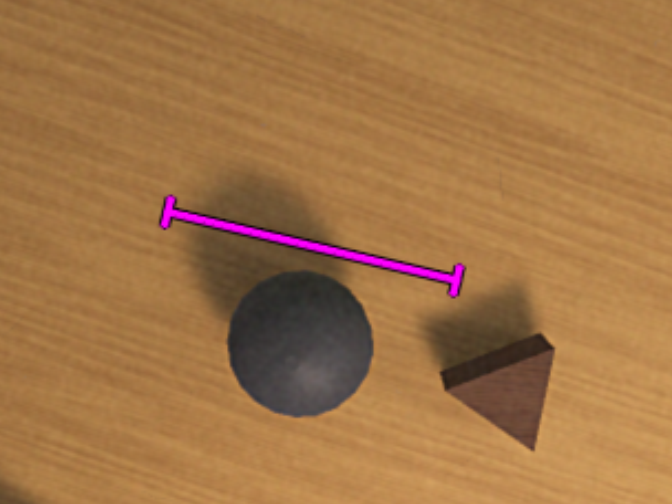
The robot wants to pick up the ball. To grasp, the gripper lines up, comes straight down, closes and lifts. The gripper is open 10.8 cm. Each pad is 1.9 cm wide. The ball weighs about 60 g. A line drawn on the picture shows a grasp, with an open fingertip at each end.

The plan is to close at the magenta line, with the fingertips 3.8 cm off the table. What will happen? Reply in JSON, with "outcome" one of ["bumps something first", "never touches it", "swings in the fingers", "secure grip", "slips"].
{"outcome": "never touches it"}
